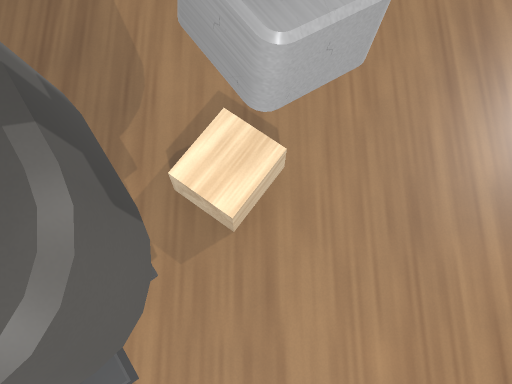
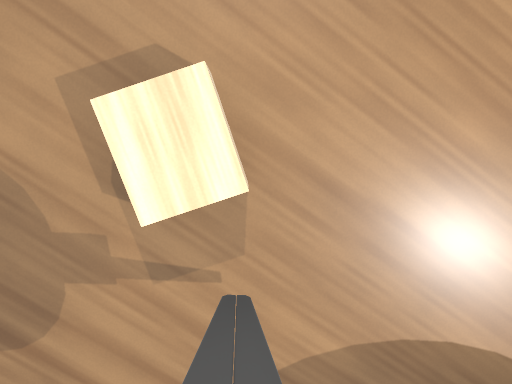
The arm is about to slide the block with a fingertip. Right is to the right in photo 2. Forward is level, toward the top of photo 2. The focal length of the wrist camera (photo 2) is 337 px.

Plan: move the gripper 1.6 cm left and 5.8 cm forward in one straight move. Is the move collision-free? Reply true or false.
false
